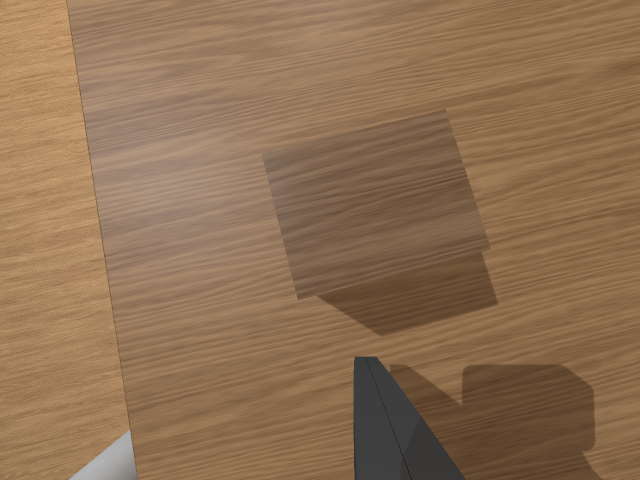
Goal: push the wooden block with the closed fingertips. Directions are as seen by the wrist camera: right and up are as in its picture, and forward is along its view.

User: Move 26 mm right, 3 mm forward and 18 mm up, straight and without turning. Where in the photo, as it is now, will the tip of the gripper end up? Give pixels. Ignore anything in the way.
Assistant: (419, 320)

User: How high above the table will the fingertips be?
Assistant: 44 mm

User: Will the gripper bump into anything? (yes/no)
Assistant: no
